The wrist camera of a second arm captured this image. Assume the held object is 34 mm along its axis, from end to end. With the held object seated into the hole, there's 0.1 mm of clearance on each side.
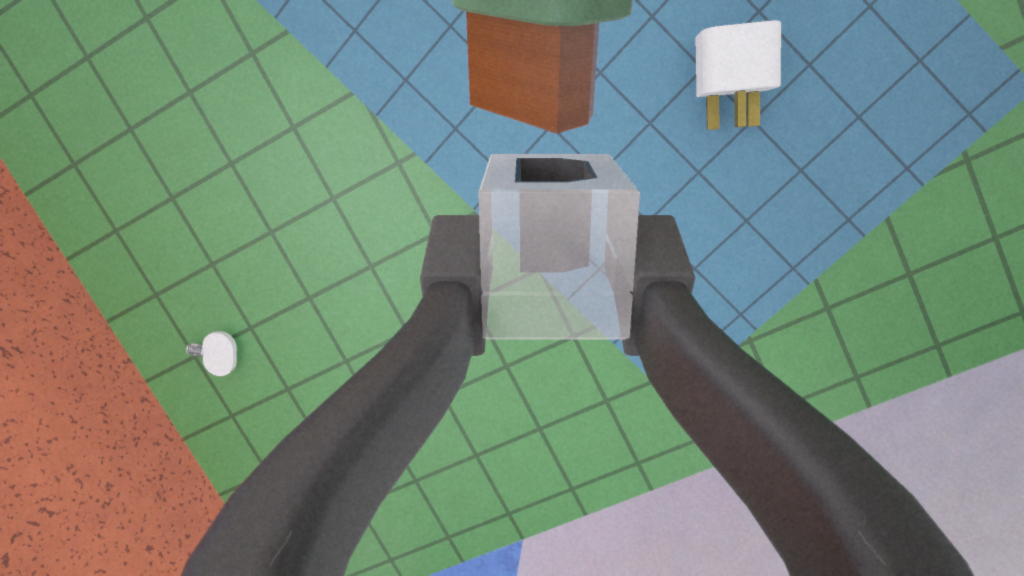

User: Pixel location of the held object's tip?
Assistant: [536, 112]

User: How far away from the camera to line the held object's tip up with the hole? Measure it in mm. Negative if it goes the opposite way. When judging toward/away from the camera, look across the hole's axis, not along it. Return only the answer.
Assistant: 1.4

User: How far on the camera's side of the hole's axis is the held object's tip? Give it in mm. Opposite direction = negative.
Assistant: 1.4

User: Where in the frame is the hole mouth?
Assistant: [554, 169]

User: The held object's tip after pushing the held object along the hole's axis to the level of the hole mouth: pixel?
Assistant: [536, 170]

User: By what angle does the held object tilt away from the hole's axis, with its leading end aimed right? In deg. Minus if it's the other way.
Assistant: -1

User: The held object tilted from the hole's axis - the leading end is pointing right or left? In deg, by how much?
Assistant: left, 1°

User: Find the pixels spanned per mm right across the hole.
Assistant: 5.5

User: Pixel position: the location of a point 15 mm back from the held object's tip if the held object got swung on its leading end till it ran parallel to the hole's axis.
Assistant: [537, 17]

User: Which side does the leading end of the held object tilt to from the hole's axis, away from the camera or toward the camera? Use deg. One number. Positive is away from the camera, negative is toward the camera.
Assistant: 10

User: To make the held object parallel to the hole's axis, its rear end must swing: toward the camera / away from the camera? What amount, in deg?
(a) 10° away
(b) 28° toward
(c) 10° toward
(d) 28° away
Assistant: a

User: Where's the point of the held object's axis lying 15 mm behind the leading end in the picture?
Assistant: [538, 18]

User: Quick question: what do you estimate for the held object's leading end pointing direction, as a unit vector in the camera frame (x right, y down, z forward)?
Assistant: [-0.01, 0.85, 0.53]

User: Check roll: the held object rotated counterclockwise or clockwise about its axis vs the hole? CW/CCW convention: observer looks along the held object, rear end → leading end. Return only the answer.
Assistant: counterclockwise

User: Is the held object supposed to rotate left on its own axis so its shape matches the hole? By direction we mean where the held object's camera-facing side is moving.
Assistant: yes

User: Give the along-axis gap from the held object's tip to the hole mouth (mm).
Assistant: 10.0 mm

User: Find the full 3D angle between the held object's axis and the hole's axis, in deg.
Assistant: 10°
